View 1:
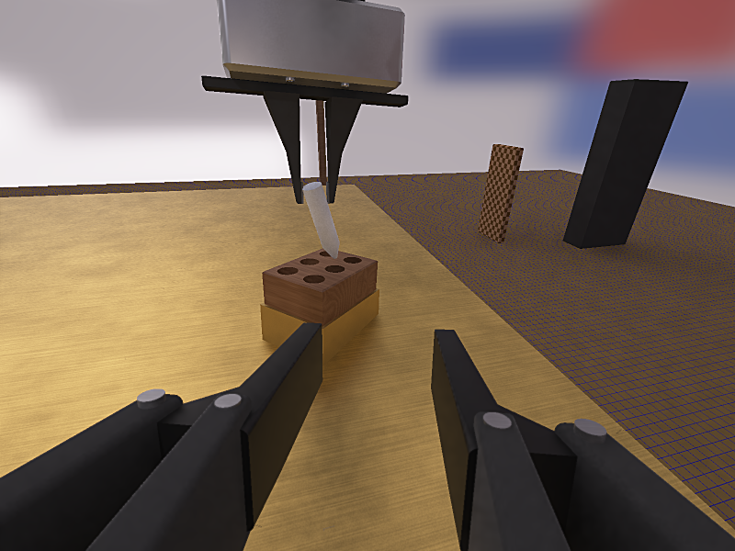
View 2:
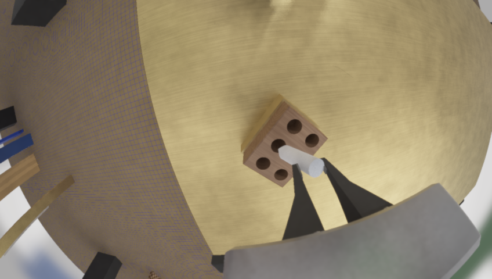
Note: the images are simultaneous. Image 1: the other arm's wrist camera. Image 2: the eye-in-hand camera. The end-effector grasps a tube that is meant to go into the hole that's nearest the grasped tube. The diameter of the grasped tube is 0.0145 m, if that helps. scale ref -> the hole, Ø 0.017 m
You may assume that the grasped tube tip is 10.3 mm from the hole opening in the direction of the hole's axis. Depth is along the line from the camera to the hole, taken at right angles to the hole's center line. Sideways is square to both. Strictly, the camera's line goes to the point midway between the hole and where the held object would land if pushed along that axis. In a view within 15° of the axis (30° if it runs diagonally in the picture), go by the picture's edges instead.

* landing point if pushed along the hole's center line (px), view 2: [278, 145]
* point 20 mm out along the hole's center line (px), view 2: [281, 154]
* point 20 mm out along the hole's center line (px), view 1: [335, 246]
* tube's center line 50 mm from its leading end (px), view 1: [317, 203]
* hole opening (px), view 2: [278, 145]
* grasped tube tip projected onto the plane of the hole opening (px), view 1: [335, 269]

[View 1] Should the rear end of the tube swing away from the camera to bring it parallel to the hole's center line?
yes
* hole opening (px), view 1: [334, 268]
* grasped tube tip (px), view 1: [335, 257]
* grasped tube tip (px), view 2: [279, 149]

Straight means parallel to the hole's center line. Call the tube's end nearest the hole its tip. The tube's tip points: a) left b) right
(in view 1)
b

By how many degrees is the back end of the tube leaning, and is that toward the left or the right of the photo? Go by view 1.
16°, toward the left.
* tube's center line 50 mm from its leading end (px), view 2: [306, 163]
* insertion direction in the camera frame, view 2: [0.02, -0.39, 0.92]

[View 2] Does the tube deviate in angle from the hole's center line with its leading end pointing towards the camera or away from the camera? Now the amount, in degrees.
away, 6°

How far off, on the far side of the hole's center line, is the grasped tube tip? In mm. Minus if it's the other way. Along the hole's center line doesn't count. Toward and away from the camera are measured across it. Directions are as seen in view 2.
-0.5
